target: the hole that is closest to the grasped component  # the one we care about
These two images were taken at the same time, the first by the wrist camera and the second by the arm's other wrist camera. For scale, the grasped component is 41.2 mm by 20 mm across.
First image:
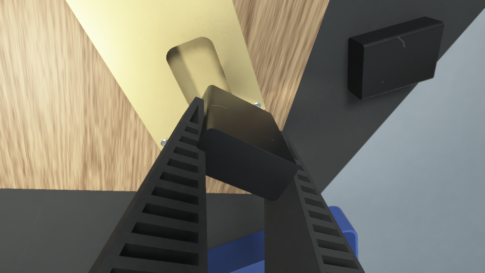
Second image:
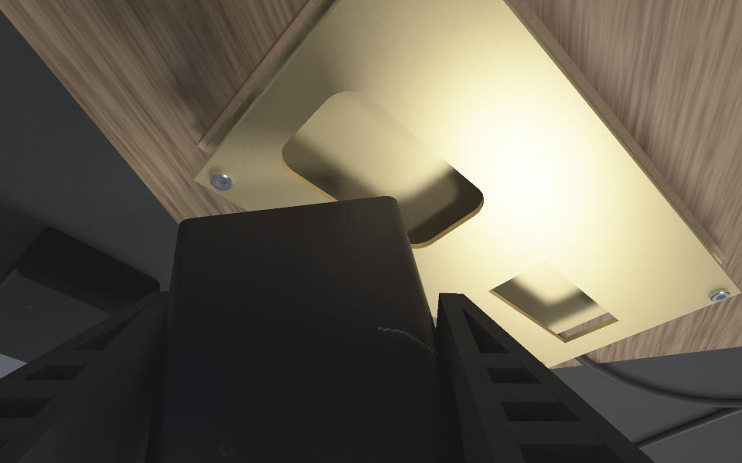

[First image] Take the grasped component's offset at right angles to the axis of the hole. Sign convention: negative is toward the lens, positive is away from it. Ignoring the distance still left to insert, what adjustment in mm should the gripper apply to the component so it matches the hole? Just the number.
-15.7

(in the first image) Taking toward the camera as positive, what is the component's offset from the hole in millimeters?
-15.7 mm

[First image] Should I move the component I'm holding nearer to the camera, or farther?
I should move it nearer.

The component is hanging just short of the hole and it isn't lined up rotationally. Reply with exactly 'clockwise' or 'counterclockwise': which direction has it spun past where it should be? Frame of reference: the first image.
counterclockwise

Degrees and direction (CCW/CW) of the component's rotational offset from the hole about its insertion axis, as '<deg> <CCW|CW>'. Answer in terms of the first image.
42 CCW

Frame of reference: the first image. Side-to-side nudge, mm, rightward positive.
-11.1 mm

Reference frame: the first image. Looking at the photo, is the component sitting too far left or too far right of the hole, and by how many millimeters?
Too far right, 11.1 mm

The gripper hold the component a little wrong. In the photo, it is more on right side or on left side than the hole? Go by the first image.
Right side

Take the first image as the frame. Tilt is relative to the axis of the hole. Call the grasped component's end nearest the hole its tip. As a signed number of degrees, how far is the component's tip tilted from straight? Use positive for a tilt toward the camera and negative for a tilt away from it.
-9°

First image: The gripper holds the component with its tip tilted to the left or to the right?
The tip is tilted to the right.
